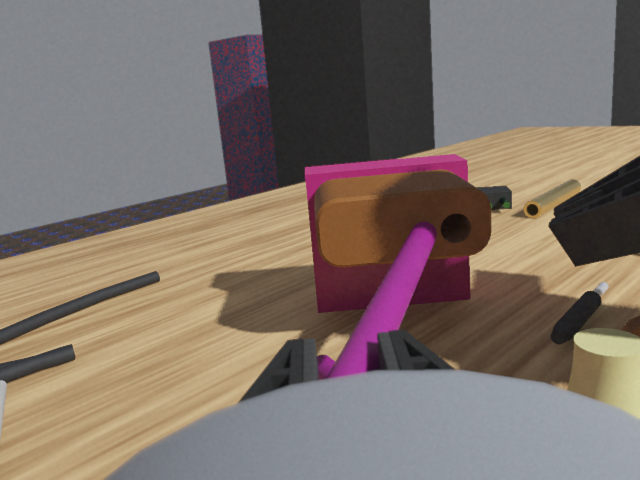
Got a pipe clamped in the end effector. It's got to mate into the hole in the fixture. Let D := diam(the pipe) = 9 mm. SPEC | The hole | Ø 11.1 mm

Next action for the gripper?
Swing the pipe's tail end 18° to the right, pivoting on its leading end. Move the pipe 11.9 mm to the right and 1.2 mm toward the top of the picture. Then slide it straight in.
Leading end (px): (424, 233)
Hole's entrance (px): (455, 228)
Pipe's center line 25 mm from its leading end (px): (413, 255)
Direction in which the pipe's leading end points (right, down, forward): [0.30, -0.28, 0.91]
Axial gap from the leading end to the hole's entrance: 2.6 mm
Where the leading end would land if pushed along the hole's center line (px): (422, 232)
